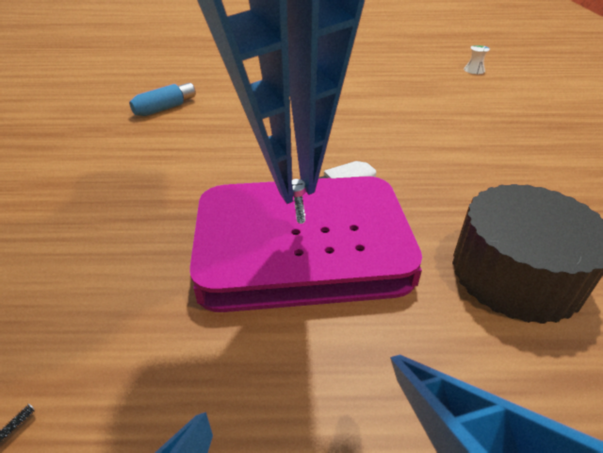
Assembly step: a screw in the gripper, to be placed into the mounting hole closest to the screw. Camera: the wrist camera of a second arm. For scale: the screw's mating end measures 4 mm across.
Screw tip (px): (301, 220)
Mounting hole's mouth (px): (295, 231)
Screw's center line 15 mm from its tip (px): (298, 196)
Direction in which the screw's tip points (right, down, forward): [0.08, 0.68, 0.73]

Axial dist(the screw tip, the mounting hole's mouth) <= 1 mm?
No
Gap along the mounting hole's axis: 7 mm
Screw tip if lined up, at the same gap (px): (295, 220)
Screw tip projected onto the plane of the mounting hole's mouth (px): (301, 232)

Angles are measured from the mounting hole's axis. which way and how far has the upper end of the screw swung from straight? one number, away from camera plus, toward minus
-6°

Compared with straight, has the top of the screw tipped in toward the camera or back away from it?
It has tipped 6 degrees in toward the camera.

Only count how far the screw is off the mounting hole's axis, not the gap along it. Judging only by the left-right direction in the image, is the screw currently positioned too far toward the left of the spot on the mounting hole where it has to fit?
No

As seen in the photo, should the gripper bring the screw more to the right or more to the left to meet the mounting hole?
It should bring it more to the left.

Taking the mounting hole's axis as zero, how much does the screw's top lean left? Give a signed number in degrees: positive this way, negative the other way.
4

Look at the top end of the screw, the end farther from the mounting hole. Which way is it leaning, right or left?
Left
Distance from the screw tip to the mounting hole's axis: 3 mm
